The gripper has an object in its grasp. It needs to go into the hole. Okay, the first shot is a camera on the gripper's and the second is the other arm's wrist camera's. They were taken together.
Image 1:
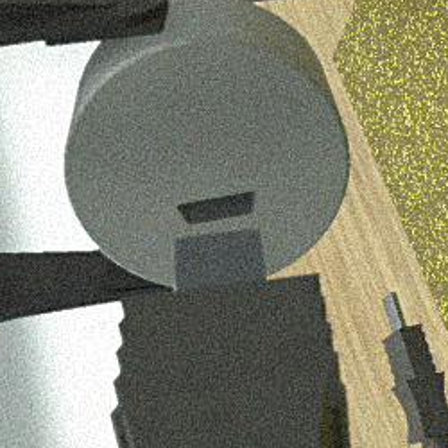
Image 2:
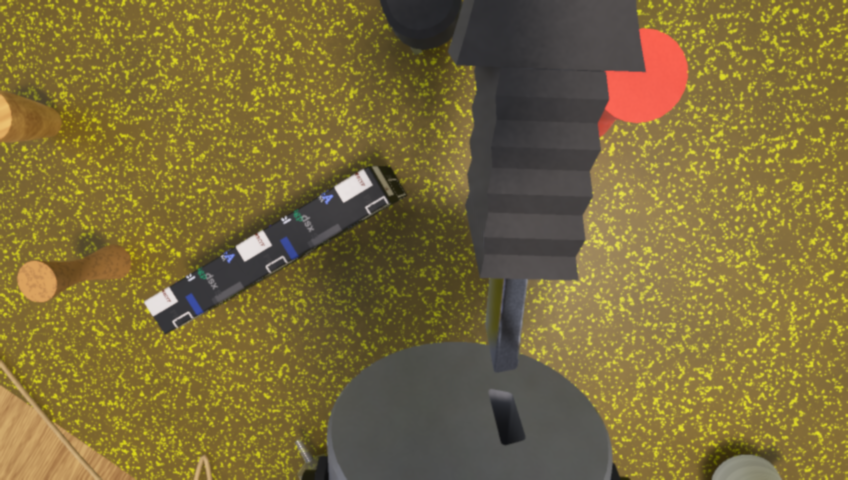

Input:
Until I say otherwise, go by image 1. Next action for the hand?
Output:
Roll the object 3.1° anticlockwise, as seen from its rear end. Shift the object 0.6 mm to the right and 2.5 mm further from the camera. Then slide it straight in.
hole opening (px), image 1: [219, 208]
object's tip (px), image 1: [218, 242]
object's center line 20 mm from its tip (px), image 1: [224, 318]
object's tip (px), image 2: [500, 348]
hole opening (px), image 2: [506, 415]
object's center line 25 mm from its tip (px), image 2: [515, 211]
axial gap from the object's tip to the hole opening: 14.9 mm
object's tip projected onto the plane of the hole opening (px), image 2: [493, 416]
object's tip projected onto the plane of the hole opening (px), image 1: [214, 196]
